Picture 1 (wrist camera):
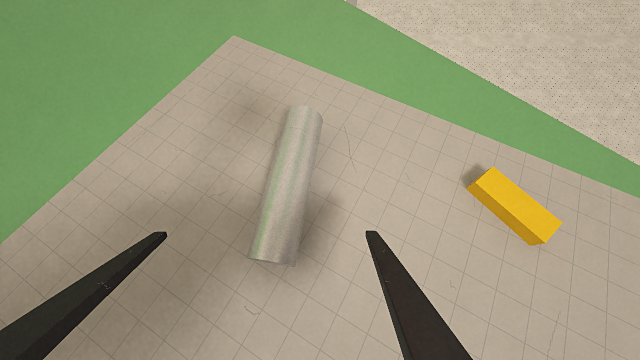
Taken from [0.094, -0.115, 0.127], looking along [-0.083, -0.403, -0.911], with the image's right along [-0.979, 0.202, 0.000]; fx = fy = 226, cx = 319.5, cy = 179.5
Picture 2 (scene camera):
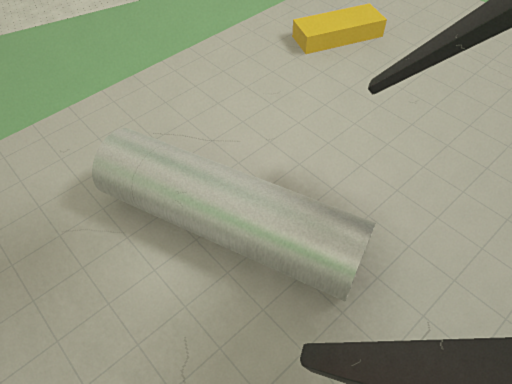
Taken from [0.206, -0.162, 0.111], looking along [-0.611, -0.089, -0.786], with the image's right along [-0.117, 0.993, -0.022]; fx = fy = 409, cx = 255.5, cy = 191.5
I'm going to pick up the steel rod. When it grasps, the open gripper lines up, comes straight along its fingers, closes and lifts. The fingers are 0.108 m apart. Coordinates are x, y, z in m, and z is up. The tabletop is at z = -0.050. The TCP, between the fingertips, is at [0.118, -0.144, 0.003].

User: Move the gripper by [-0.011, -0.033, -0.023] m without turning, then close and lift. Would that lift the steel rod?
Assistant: No.
